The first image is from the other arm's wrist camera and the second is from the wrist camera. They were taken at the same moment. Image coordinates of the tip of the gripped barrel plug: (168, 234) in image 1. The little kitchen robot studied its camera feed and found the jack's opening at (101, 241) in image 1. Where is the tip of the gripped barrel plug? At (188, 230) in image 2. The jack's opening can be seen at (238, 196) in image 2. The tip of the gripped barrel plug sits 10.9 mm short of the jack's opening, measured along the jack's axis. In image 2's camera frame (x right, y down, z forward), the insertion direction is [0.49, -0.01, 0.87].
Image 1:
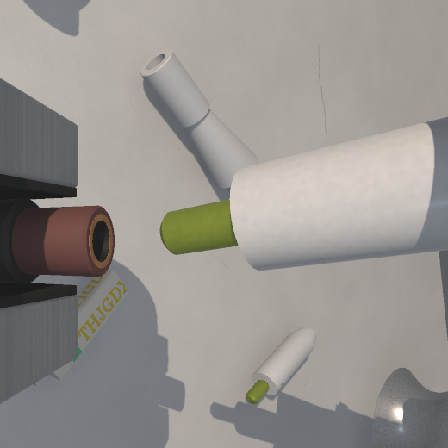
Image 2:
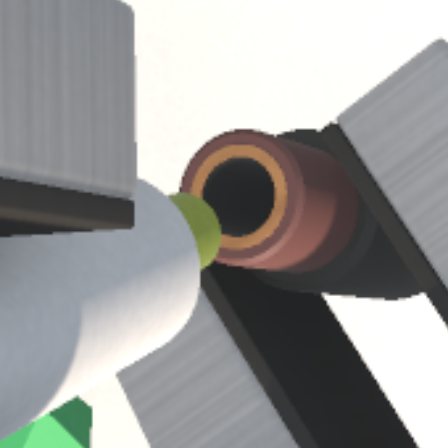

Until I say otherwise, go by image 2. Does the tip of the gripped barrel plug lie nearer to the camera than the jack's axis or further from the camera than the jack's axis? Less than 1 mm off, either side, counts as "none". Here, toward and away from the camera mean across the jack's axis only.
Nearer

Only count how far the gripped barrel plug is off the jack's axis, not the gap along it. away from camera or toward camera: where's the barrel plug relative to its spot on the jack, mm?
toward camera, 1.8 mm

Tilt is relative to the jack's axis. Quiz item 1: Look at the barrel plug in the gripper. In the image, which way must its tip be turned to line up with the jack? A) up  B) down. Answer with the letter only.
B

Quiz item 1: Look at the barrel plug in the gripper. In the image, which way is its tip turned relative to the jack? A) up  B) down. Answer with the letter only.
A
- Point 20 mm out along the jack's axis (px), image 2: (111, 169)
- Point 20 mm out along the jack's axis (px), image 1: (248, 241)
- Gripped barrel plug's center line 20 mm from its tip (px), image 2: (43, 297)
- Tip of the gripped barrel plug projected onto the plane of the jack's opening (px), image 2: (251, 240)
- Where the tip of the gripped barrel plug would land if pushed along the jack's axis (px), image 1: (90, 234)
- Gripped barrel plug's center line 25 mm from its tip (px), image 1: (399, 192)

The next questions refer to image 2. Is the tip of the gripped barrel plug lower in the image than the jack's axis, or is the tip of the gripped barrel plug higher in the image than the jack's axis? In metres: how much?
Lower, 0.0030 m

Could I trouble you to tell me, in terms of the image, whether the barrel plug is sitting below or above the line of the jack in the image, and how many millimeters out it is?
Below, 3.0 mm
